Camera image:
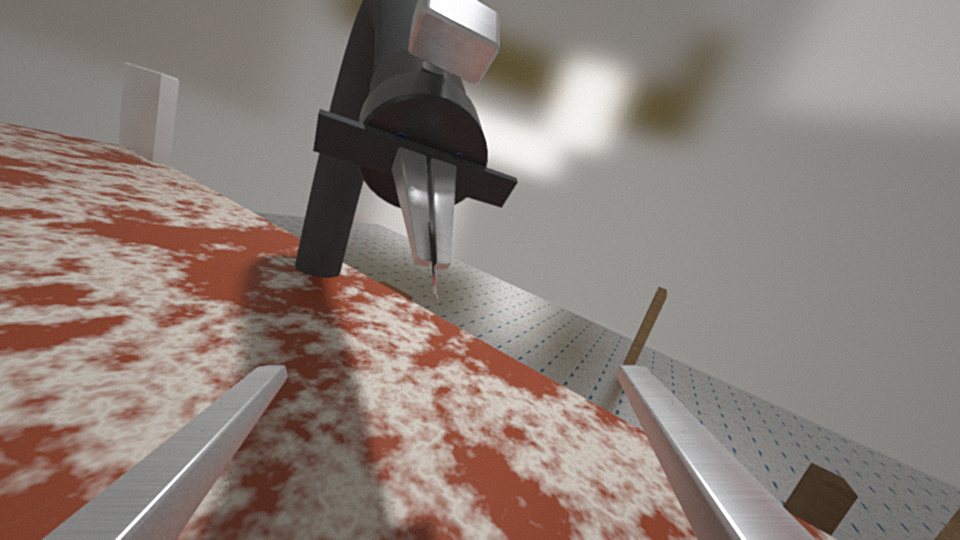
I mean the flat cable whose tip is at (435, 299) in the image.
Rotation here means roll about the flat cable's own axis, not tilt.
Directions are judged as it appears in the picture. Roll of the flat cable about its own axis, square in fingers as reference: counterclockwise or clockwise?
Counterclockwise
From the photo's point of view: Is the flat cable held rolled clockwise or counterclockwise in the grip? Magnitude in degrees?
Counterclockwise, 27 deg
